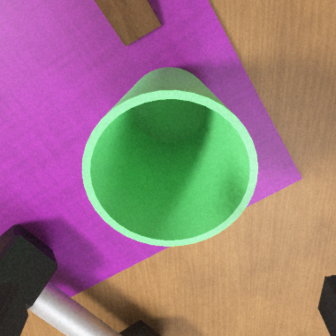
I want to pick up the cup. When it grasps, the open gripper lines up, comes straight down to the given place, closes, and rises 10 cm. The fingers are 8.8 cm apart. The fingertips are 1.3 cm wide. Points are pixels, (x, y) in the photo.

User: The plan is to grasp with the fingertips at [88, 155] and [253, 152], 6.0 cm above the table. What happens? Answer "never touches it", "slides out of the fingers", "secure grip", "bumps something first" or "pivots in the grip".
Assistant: secure grip
